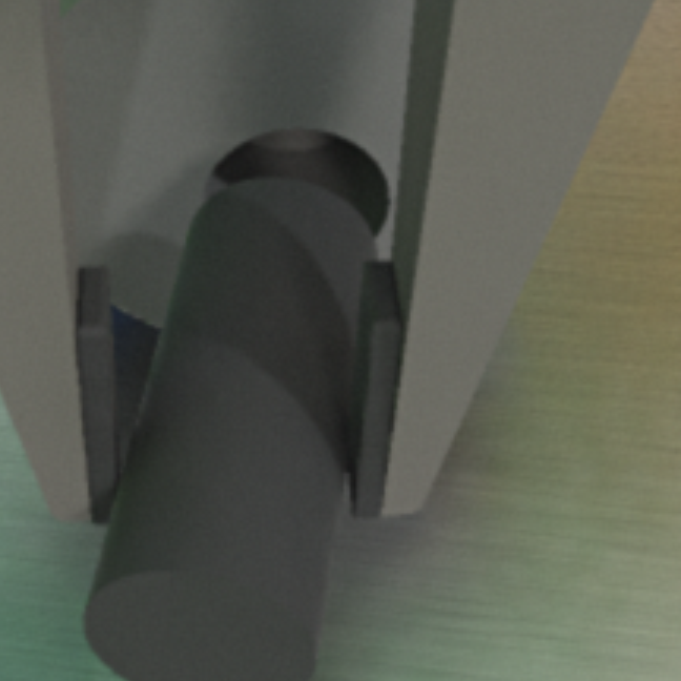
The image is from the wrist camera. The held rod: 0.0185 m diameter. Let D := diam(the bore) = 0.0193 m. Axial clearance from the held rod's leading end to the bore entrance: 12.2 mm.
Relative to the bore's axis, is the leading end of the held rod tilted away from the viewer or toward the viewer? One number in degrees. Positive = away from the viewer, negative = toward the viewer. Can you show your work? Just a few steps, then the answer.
If it were straight, the held rod would be seen about 41° from end-on
It's seen about 42° from end-on
Its rear end leans 42 - 41 = 1° away from the viewer, so its leading end points toward the viewer
Final answer: -1

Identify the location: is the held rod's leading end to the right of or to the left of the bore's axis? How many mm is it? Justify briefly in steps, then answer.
Leading end at (281, 253), bore at (296, 204)
Gap along the axis ≈ 12.2 mm
Pushed straight in, it lands at (280, 172)
Its miss has a component of 14.8 px to the left
Scale that way ≈ 9.83 px/mm
Offset = 14.8 / 9.83 = 1.5 mm
Final answer: 1.5 mm left

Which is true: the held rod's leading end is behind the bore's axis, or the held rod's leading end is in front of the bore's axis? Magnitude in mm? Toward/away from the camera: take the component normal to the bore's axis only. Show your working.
Leading end at (281, 253), bore at (296, 204)
Gap along the axis ≈ 12.2 mm
Pushed straight in, it lands at (280, 172)
Its miss has a component of 32.0 px toward the viewer
Scale that way ≈ 7.68 px/mm
Offset = 32.0 / 7.68 = 4.2 mm
Final answer: 4.2 mm in front

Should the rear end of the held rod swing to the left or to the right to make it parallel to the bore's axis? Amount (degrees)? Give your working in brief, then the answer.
Leading end at (281, 253)
30 mm back along its center line: (231, 491)
If it were straight, that would be at (286, 492)
The difference has a component of 54.9 px to the left
At about 11.95 px/mm, that's 54.9 / 11.95 = 4.6 mm
Its rear end leans asin(4.6 / 30) = 9° that way, so its leading end points to the right
Final answer: 9° right

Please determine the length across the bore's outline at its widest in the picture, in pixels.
188

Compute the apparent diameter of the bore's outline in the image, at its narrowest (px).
145

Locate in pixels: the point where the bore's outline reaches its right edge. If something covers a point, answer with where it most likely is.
(390, 201)
